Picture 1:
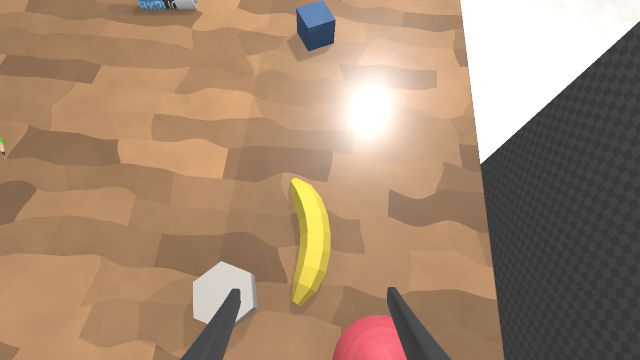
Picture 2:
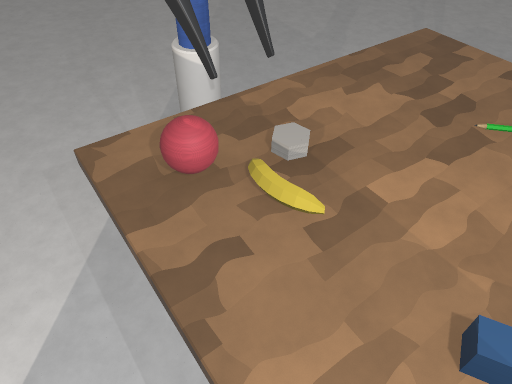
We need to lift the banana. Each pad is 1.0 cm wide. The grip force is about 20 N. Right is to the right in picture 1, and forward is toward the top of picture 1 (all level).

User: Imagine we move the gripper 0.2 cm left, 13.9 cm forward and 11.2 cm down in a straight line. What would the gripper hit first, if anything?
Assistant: Nothing
